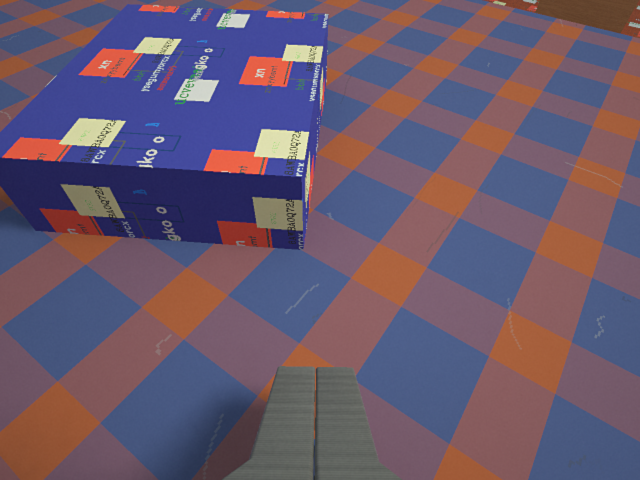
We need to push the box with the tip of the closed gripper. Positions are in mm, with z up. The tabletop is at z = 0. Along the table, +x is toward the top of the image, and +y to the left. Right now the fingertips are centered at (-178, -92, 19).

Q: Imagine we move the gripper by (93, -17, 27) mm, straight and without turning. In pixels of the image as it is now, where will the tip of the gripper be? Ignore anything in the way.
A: (364, 111)

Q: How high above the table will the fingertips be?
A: 46 mm

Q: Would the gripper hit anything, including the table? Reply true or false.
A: false
